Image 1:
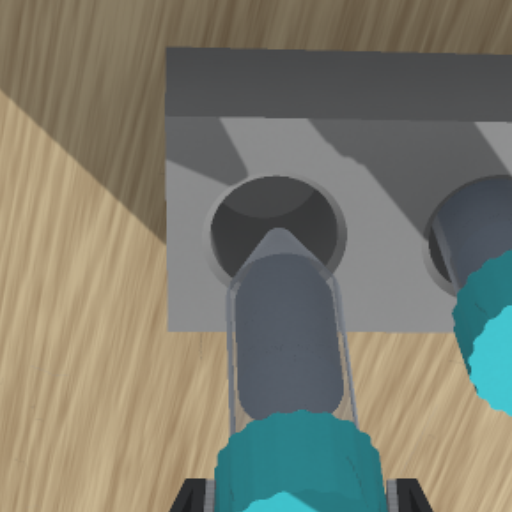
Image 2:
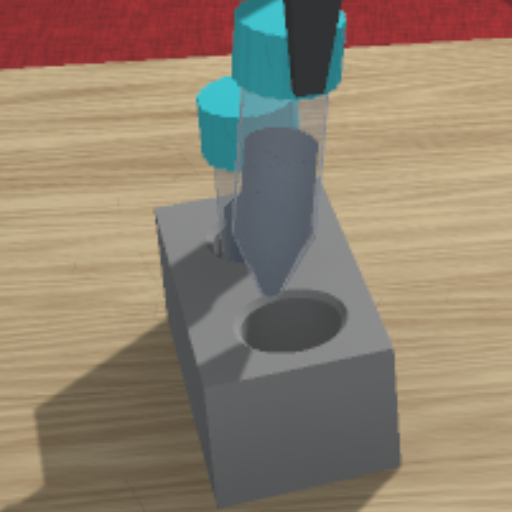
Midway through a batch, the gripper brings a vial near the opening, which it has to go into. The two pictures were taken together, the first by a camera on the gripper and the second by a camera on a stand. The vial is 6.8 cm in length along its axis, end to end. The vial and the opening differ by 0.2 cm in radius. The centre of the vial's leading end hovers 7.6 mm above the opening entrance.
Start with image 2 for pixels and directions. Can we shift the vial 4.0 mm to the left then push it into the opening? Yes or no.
No. That move goes the wrong way. Tilt the vial's back end 8.1 degrees to the left, pivoting on its tip. Shift the vial 4.0 mm to the right. Then guide it straight in.
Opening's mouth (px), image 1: (274, 239)
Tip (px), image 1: (278, 239)
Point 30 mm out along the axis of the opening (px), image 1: (287, 330)
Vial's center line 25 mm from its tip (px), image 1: (286, 336)
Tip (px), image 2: (270, 294)
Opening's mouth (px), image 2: (290, 320)
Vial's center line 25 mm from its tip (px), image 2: (277, 195)
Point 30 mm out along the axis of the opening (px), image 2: (280, 203)
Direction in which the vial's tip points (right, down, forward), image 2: [-0.14, 0.92, 0.37]
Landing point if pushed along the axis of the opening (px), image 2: (272, 323)
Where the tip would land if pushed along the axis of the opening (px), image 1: (275, 218)
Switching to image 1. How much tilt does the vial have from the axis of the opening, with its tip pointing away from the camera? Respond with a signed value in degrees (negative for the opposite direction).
-7.8
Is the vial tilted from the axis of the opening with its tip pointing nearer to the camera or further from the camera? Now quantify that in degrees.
7.8 degrees nearer
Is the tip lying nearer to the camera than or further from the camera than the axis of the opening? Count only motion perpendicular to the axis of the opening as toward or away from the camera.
Nearer
